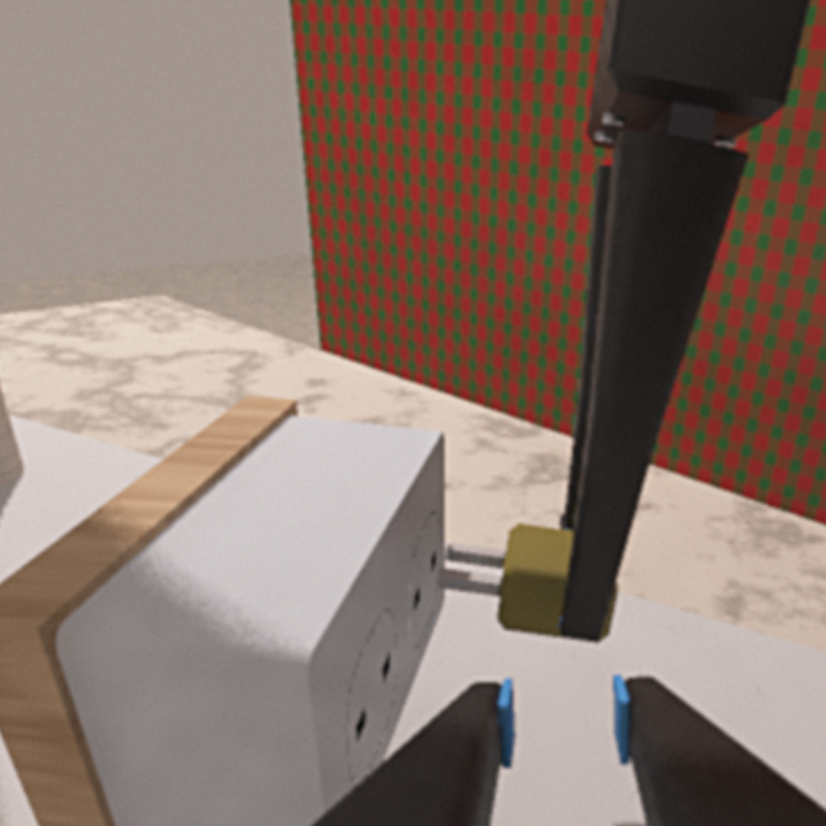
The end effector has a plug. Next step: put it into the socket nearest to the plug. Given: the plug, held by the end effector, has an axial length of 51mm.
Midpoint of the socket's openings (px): [425, 579]
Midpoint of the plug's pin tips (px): [442, 564]
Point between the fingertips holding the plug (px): [576, 600]
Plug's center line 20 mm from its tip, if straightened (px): [508, 571]
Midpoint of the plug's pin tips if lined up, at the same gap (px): [435, 580]
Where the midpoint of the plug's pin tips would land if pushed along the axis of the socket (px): [433, 563]

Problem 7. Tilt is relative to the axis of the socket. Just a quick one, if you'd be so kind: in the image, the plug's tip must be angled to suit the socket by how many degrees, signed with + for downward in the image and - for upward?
+2°

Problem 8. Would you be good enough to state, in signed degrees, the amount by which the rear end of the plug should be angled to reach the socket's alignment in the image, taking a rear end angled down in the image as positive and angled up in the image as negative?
-2°

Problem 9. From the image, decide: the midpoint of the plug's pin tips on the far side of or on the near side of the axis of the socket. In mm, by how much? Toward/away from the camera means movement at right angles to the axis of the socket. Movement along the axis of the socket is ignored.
Unclear from this view: probably between 1.0 mm to the far side and 16.0 mm to the far side. I'd look again from closer, or from another side.

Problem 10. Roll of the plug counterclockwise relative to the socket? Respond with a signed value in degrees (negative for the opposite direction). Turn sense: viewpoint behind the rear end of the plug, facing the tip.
-8

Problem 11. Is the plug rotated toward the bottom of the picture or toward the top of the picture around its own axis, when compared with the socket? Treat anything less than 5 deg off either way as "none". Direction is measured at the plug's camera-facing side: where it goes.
Up

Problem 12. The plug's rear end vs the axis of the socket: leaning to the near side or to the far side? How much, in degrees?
6 deg to the far side

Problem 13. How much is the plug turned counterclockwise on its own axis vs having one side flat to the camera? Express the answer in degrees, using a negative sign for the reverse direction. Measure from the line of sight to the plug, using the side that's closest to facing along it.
22
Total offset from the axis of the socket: 10.8 mm
